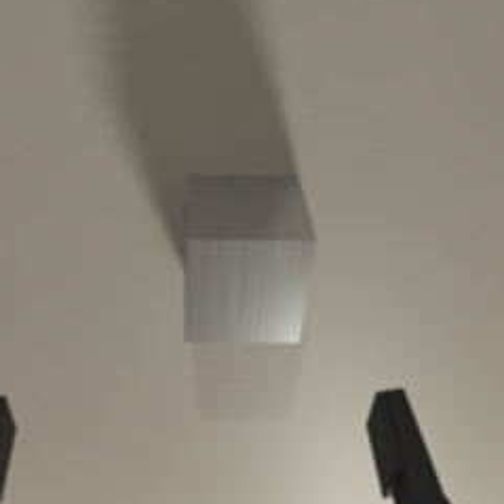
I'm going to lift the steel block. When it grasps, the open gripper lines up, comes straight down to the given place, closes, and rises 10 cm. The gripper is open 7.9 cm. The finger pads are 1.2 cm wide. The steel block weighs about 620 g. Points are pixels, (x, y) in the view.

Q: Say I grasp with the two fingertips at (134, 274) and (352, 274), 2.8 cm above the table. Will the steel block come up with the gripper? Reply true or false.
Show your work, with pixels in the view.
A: Way in: clear.
The fingers overlap it by 1.2 cm from their tips.
Width at the pads: 4.1 cm
Once gripped, the pads press on it head-on.
Weight: about 620 g
Center of mass: (243, 258), 0.1 cm horizontally from the middle of where it's gripped
The pads can hold that.
Answer: true
